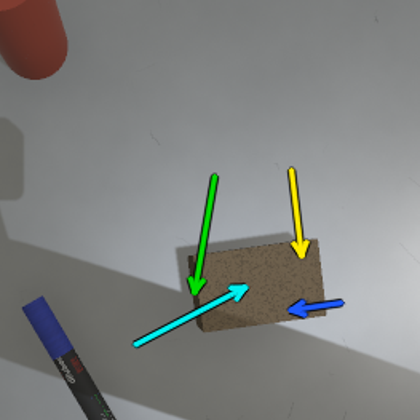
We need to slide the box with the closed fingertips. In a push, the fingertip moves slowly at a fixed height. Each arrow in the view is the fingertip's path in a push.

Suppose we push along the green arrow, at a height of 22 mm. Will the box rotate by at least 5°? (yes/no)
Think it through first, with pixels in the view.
The push goes from (214, 176) to (194, 292).
In the view, it goes mostly down.
The center of mass is at (253, 284).
The push's line passes left of the center of mass.
Pushing down, left of the center of mass, turns it counterclockwise.
Answer: yes
